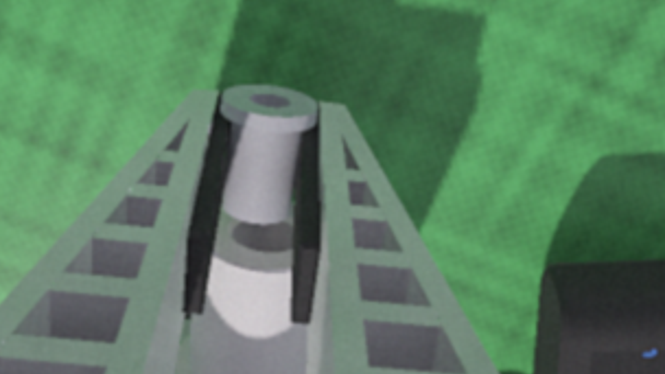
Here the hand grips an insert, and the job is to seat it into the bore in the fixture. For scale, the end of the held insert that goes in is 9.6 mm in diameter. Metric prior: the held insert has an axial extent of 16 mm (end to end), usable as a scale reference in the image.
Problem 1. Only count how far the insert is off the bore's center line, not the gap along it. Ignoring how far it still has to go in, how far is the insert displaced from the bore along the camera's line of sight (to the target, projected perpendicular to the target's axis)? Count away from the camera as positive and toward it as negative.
-4 mm
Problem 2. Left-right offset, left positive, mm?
2 mm
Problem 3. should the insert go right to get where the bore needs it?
yes
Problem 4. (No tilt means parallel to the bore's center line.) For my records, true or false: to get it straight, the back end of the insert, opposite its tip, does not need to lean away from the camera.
True
